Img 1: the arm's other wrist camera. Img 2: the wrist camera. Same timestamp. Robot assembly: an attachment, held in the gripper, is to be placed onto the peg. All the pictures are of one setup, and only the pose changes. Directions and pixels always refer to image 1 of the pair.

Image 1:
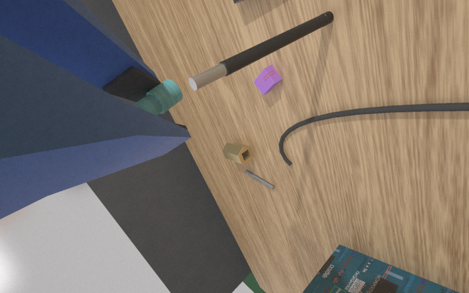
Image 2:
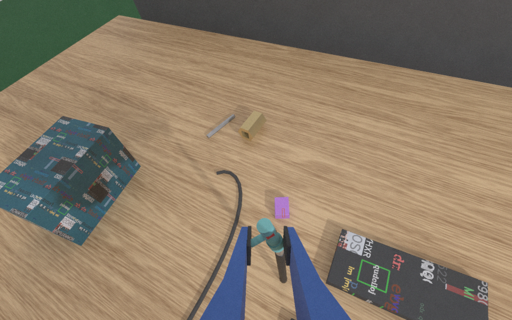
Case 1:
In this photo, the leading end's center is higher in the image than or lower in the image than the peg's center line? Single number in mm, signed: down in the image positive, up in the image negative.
-1.4
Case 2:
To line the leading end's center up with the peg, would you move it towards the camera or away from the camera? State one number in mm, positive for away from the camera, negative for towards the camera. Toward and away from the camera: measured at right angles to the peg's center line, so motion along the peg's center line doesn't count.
4.4
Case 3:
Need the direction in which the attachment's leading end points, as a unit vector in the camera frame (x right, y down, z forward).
[0.62, -0.63, 0.47]

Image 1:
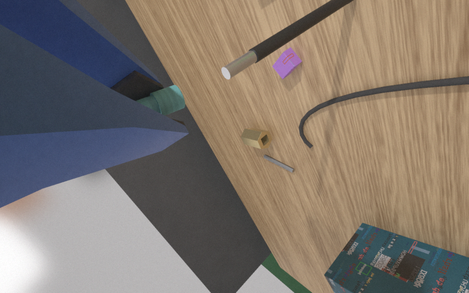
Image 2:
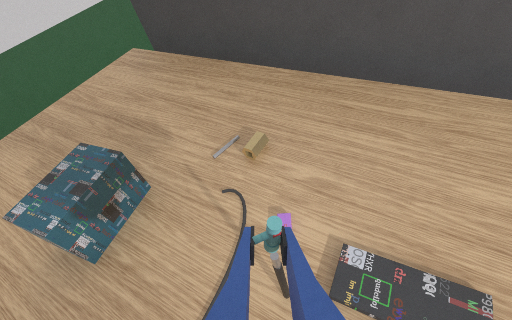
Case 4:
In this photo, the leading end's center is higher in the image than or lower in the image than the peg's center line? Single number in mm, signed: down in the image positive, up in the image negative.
-2.2
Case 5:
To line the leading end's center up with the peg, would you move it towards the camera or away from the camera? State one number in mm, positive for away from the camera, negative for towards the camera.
2.5
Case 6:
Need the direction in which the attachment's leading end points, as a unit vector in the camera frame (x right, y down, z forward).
[0.80, -0.43, 0.42]
